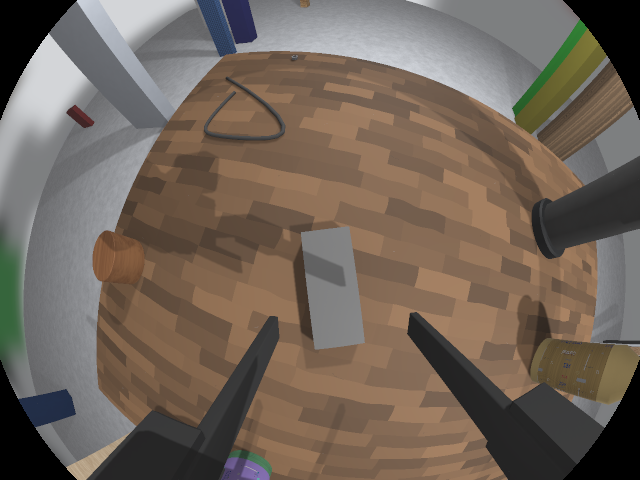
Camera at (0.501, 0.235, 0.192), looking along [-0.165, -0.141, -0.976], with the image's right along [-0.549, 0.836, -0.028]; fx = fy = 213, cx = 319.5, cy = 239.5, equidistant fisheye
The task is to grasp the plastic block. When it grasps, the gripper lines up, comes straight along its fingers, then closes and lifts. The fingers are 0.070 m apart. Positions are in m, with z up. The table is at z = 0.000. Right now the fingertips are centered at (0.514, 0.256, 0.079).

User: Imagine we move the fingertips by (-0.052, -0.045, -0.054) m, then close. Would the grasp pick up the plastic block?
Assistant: No.

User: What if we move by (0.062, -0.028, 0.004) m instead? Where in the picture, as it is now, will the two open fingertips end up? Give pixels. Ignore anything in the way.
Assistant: (190, 372) and (302, 391)

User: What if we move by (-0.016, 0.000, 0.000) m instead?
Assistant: (295, 303) and (421, 298)
